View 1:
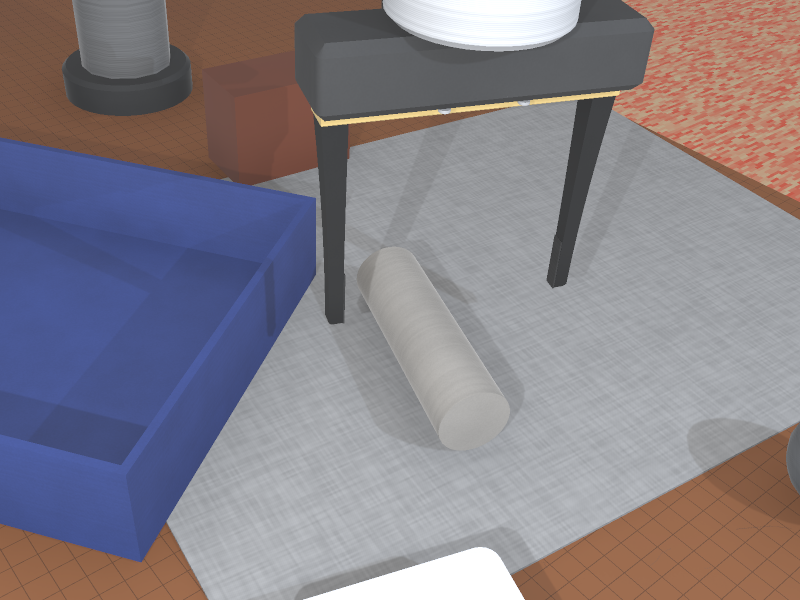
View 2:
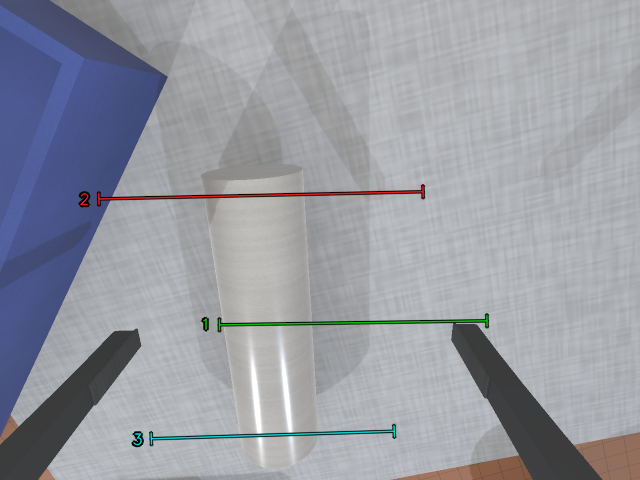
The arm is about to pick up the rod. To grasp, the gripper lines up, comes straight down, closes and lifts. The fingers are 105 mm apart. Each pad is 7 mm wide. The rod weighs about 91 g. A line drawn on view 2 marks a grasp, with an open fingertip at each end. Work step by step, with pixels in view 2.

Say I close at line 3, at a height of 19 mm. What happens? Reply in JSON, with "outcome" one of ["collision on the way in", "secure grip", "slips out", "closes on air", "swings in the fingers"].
Open fingertips: [151, 438] and [394, 431]
Way in: clear.
The fingers overlap it by 15 mm from their tips.
Width at the pads: 33 mm
Once gripped, the pads press on it about 10° from head-on.
Weight: about 91 g
Center of mass: [268, 319], 56 mm horizontally from the middle of where it's gripped
The pads can hold that.
Answer: {"outcome": "secure grip"}
